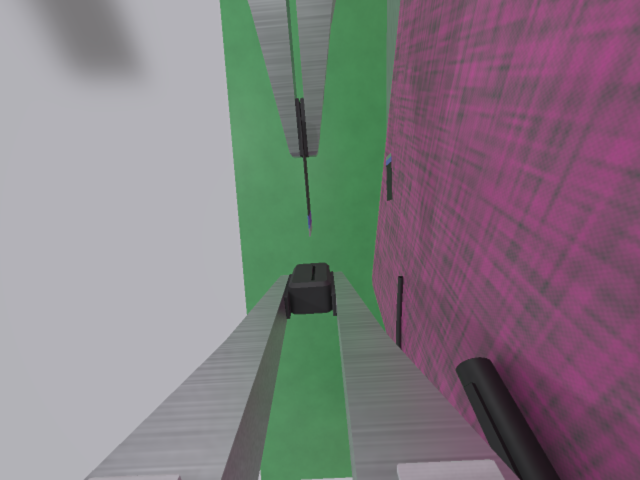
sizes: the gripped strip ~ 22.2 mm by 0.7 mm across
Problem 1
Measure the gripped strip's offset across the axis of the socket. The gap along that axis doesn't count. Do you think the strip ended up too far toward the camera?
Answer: No
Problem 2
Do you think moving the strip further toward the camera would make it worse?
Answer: No
